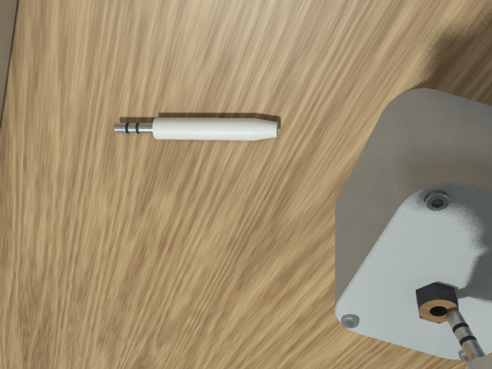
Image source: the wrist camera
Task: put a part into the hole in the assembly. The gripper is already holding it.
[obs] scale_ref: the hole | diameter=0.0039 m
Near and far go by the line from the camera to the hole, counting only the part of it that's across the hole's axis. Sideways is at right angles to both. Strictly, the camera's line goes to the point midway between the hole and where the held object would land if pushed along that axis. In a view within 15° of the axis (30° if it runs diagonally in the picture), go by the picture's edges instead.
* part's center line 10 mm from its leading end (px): (472, 349)
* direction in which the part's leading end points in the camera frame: [-0.03, -0.53, 0.85]
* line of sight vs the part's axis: 54 degrees
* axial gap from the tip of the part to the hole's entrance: 0.4 mm
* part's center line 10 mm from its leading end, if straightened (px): (461, 352)
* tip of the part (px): (452, 313)
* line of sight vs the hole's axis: 54 degrees
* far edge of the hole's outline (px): (439, 316)
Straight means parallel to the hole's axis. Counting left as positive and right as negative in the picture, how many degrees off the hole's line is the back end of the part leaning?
-13°
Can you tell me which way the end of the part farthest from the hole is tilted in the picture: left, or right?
Right
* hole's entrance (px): (438, 311)
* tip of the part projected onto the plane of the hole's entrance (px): (451, 312)
